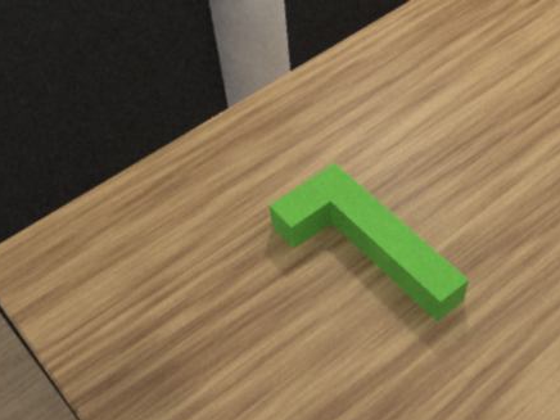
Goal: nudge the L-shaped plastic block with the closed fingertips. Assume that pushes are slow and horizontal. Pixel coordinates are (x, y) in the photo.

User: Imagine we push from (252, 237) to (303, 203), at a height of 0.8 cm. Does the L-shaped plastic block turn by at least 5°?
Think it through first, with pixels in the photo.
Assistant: In the photo, it goes mostly right.
The center of mass is at (366, 233).
The push's line passes above the center of mass.
Pushing right, above the center of mass, turns it clockwise.
Answer: Yes.
